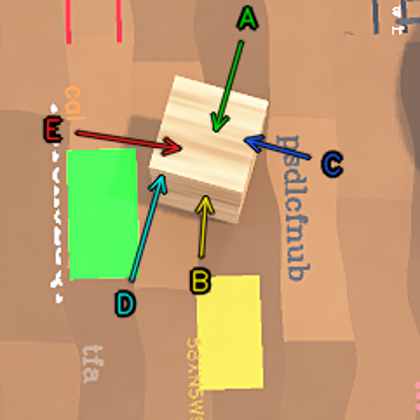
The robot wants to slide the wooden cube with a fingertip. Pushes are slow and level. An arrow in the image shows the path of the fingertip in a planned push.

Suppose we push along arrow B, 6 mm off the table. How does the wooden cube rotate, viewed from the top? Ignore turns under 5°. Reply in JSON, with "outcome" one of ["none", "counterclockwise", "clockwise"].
{"outcome": "none"}

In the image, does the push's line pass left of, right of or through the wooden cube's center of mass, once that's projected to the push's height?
Through it

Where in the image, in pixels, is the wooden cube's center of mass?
[208, 155]

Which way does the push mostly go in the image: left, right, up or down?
up
